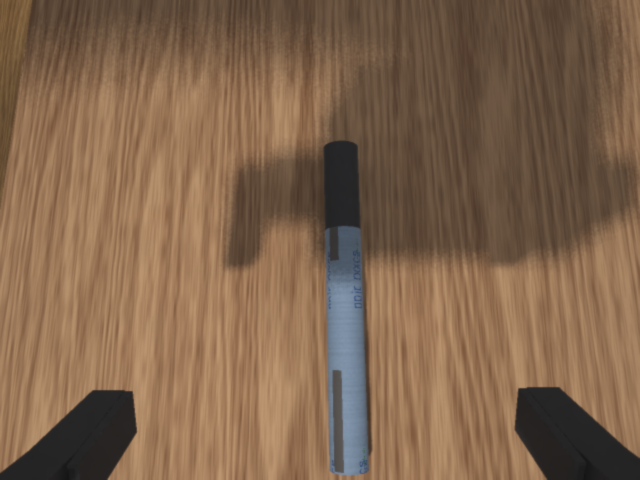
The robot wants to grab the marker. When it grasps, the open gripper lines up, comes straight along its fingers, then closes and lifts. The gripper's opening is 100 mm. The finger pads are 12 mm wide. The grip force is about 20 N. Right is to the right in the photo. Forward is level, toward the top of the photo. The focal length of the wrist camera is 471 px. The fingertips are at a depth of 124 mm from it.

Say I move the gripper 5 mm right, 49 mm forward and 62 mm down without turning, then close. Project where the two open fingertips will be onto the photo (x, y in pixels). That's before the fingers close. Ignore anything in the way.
(216, 264) and (458, 262)

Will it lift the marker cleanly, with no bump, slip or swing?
No
